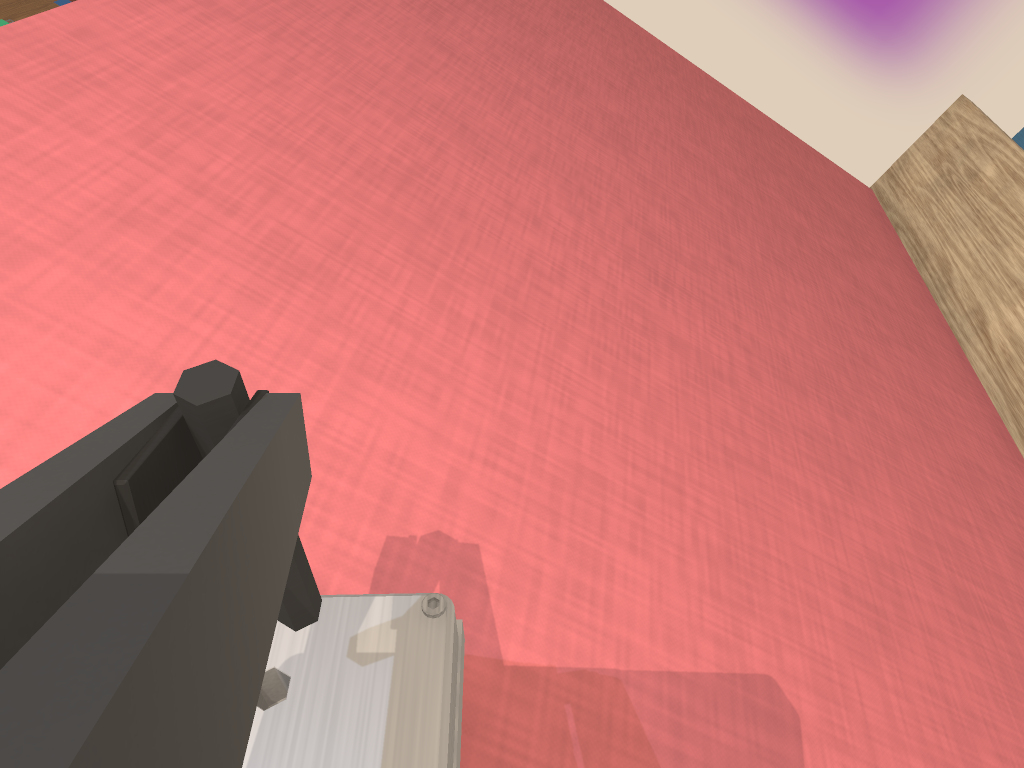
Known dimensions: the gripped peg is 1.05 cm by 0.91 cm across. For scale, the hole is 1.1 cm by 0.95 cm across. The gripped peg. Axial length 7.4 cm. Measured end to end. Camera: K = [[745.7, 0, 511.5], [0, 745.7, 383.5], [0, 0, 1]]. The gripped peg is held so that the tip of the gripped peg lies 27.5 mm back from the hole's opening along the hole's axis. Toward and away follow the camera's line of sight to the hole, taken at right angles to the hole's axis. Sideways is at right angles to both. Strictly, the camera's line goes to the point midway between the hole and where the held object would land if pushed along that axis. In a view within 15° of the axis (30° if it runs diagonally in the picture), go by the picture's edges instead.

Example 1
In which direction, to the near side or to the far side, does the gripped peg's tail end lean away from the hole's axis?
Near side
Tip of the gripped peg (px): (300,610)
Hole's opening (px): (269,688)
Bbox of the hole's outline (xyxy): [248, 668, 289, 708]
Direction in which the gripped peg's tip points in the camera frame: [0.00, 0.71, 0.71]
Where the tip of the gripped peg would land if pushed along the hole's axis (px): (323,666)
